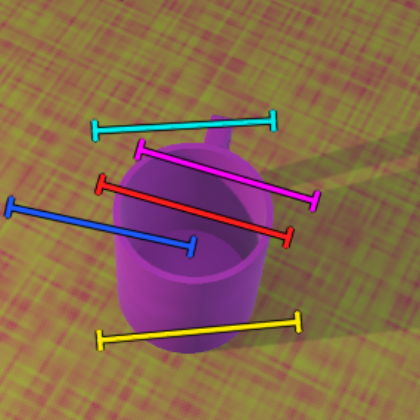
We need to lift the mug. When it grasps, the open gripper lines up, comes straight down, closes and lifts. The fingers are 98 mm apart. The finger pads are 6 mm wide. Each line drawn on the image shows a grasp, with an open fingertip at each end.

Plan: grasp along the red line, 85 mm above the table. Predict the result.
It's held firmly, and lifts cleanly.
